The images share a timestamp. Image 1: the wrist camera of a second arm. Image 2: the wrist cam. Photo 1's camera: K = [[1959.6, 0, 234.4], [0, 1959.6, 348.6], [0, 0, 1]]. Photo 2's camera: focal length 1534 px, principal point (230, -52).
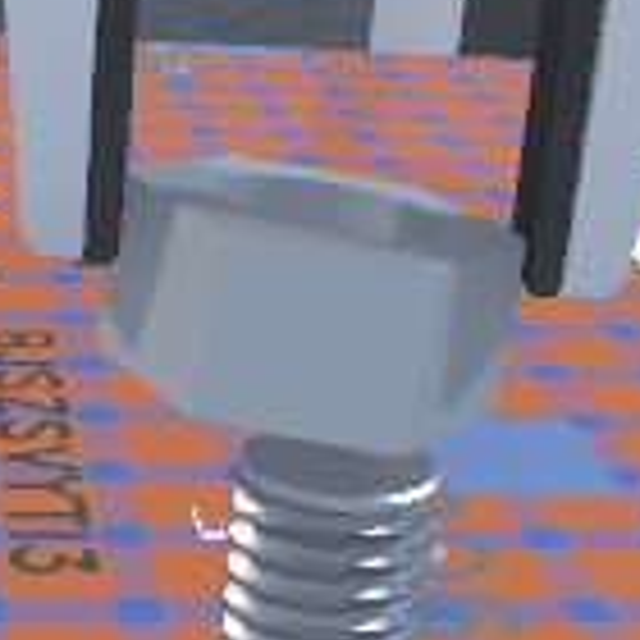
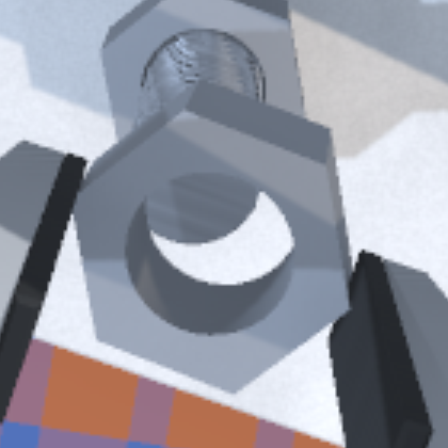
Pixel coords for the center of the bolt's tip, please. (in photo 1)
(337, 460)
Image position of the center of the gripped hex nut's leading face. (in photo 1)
(294, 383)
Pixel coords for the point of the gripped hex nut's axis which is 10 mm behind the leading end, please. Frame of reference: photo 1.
(319, 253)
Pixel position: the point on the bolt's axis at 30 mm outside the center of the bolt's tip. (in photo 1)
(382, 60)
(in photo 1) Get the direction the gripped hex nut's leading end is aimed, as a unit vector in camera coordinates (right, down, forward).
[-0.17, 0.94, 0.29]
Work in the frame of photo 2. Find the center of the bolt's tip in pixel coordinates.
(191, 180)
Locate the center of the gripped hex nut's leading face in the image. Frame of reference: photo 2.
(223, 209)
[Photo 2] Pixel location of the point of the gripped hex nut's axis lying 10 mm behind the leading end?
(213, 241)
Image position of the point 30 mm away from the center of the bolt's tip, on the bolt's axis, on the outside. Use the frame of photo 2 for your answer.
(177, 290)
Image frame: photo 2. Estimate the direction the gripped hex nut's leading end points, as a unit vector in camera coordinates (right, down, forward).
[0.10, -0.16, 0.98]
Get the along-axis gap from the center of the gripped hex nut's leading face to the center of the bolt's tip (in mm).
5.7
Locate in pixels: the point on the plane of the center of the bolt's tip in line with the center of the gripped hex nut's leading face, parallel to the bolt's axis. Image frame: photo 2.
(224, 191)
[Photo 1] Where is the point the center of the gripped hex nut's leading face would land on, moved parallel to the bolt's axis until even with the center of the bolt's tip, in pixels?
(286, 456)
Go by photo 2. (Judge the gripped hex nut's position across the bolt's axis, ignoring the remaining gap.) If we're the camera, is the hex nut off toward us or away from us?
away from us
